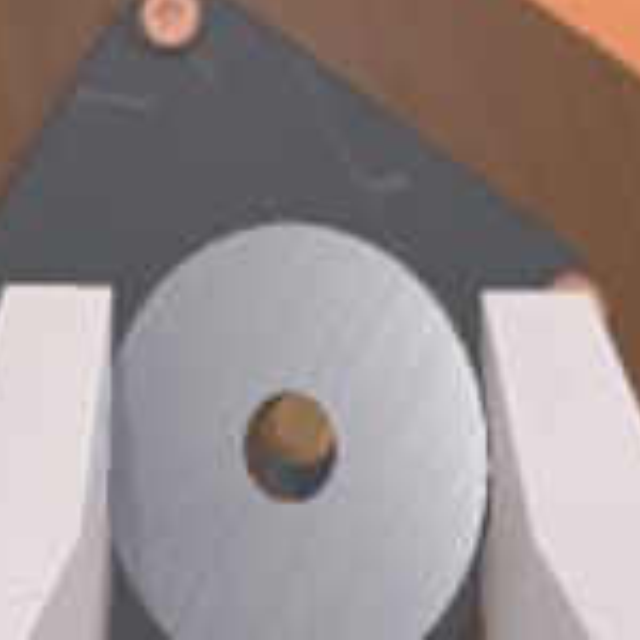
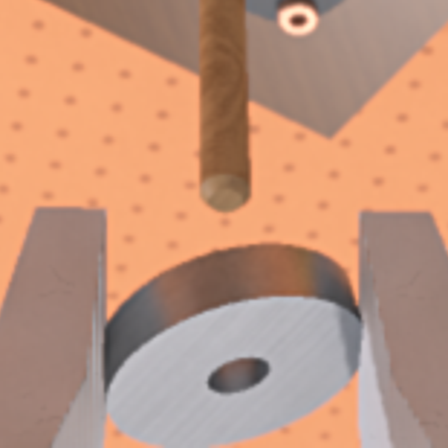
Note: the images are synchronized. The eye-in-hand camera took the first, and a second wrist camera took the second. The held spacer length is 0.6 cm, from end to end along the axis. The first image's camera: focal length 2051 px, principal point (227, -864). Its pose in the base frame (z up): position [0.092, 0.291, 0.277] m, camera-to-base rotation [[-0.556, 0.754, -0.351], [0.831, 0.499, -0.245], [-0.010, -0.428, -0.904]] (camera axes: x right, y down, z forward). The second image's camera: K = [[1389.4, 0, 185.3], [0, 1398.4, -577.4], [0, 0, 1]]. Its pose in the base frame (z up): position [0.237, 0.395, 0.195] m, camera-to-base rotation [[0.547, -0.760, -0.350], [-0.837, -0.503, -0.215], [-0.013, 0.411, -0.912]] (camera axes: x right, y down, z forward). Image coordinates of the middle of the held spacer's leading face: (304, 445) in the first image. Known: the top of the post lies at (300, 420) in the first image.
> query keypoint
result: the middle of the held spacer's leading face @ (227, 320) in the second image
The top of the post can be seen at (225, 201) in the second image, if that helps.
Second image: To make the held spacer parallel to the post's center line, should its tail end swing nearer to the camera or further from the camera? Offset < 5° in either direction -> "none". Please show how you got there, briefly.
If it were straight, the held spacer would be seen about 57° from end-on
It's seen about 64° from end-on
Its tail end leans 64 - 57 = 7° further from the camera, so its leading end points nearer to the camera
Final answer: Nearer

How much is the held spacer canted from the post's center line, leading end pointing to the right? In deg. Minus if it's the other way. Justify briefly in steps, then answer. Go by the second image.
Leading end at (227, 320)
10 mm back along its center line: (247, 418)
If it were straight, that would be at (228, 415)
The difference has a component of 19.5 px to the right
At about 9.45 px/mm, that's 19.5 / 9.45 = 2.1 mm
Its tail end leans asin(2.1 / 10) = 12° that way, so its leading end points to the left
Final answer: -12

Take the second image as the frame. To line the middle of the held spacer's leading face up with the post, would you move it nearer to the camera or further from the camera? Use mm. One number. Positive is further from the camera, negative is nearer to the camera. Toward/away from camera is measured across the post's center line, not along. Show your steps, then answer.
Leading end at (227, 320), post at (225, 201)
Gap along the axis ≈ 14.4 mm
Pushed straight on, it lands at (225, 201)
Its miss has a component of 0.2 px further from the camera
Scale that way ≈ 5.65 px/mm
Offset = 0.2 / 5.65 = 0.0 mm
Final answer: 0.0
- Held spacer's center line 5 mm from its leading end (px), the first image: (292, 446)
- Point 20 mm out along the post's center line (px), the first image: (306, 457)
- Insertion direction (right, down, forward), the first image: [0.01, 0.43, 0.90]
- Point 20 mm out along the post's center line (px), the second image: (228, 371)
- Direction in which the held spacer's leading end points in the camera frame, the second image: [-0.20, -0.49, 0.85]
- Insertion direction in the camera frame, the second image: [0.01, -0.41, 0.91]
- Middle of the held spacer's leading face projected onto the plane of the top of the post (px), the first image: (300, 419)

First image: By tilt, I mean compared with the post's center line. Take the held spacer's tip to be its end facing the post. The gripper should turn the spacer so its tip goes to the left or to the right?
So the tip goes to the left.
